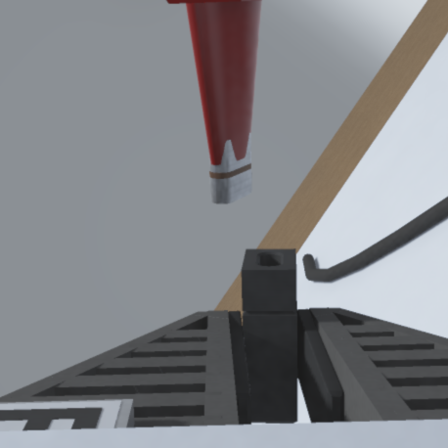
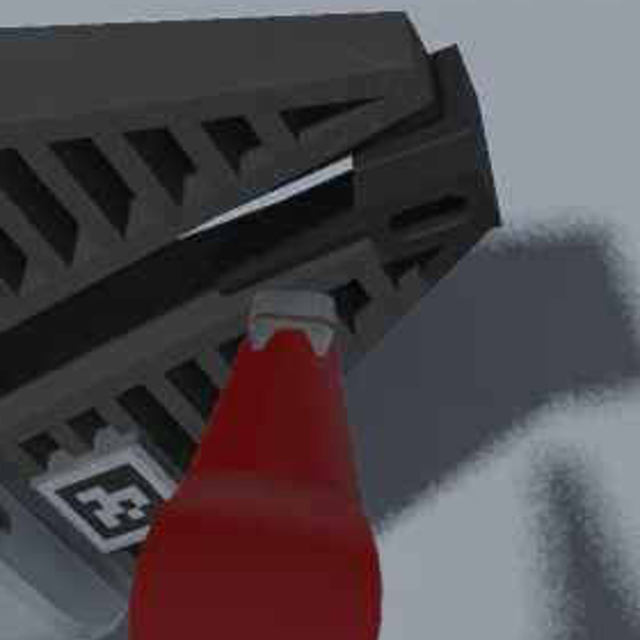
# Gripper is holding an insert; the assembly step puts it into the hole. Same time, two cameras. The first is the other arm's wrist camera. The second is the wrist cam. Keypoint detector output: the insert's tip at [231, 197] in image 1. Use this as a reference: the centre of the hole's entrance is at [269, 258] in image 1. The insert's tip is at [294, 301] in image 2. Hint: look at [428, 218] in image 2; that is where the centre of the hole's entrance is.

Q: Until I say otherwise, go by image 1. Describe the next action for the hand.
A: Tilt the insert's back end 5° away from the viewer, pivoting on its tip. Twist it 25° anticlockwise, as seen from its back end. Shift the insert 5.2 mm to the right and 12.5 mm away from the viewer. Then slide it straight in.
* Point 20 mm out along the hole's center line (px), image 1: [267, 124]
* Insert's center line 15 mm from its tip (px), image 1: [228, 81]
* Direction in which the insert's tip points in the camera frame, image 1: [0.04, 0.95, 0.30]
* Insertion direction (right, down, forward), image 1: [0.03, 0.98, 0.21]
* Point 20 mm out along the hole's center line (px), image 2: [446, 358]
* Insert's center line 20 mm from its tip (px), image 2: [275, 466]
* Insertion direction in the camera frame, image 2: [0.08, -0.68, 0.73]
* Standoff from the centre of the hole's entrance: 11.6 mm
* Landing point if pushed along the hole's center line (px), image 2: [295, 225]
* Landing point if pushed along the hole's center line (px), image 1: [234, 282]

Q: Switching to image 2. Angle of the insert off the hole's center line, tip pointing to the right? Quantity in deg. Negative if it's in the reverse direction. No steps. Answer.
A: 5

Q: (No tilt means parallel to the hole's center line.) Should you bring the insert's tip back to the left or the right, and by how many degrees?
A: The left, 5°
